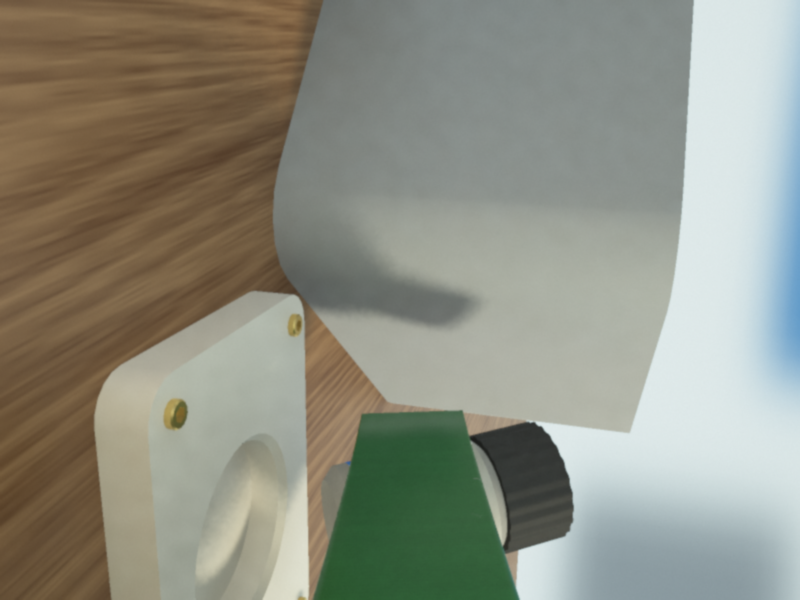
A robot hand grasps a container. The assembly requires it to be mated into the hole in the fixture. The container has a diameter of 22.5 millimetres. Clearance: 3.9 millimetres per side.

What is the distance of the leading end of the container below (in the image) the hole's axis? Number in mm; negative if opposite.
-2

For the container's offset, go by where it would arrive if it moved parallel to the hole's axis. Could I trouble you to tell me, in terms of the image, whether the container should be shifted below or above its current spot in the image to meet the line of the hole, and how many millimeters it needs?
Below, 2 mm

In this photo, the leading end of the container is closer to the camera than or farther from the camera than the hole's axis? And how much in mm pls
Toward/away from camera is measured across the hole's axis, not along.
farther, 8 mm

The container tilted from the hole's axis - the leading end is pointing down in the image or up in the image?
down

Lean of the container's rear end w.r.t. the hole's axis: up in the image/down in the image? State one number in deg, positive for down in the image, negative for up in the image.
-24.0

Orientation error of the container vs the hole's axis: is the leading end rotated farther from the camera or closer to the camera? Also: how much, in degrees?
closer, 26.1°
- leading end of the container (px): (335, 534)
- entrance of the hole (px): (246, 534)
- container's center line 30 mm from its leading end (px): (496, 491)
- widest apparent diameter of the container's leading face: 113 px
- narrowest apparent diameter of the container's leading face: 17 px
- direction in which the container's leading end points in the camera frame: [-0.94, 0.17, -0.29]
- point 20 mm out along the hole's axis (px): (364, 556)
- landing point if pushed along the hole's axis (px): (268, 523)
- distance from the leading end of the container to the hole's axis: 9 mm
